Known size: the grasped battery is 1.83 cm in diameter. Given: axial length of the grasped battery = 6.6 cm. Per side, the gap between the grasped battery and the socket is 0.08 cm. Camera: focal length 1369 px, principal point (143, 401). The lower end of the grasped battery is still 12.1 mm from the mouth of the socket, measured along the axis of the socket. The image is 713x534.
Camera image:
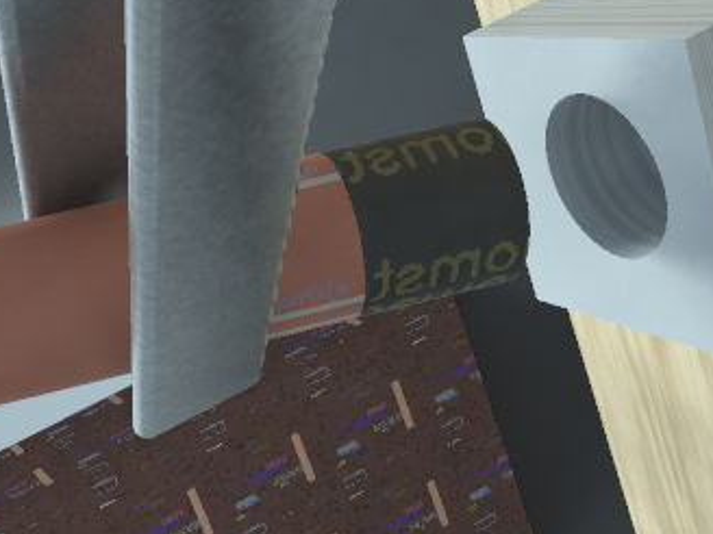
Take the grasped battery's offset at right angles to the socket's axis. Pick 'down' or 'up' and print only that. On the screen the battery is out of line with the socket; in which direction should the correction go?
down

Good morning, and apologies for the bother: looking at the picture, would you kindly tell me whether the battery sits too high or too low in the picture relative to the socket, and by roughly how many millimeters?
Too high, by 3.4 mm

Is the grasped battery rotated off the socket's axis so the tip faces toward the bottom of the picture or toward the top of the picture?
Down

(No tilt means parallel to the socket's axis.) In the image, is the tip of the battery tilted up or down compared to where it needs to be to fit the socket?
down

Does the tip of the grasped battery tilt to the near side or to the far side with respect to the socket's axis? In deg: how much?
5 degrees to the near side

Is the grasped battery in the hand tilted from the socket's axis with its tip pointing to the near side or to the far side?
Near side

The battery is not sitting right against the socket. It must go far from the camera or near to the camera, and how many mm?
Near to the camera, by 1.2 mm.

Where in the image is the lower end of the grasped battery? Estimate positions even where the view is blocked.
(494, 198)

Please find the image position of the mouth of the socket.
(603, 177)

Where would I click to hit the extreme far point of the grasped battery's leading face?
(467, 215)

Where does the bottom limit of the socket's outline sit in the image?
(644, 257)

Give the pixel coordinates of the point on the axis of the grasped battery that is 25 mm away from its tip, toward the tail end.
(277, 250)

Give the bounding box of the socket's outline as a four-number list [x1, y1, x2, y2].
[545, 93, 667, 259]

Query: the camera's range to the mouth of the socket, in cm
16.2 cm

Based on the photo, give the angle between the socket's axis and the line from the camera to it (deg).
58

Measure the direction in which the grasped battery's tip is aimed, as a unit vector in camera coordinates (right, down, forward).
[0.96, -0.24, 0.11]

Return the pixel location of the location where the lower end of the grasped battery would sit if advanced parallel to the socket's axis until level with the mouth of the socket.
(584, 153)

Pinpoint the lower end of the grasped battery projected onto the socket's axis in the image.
(513, 223)
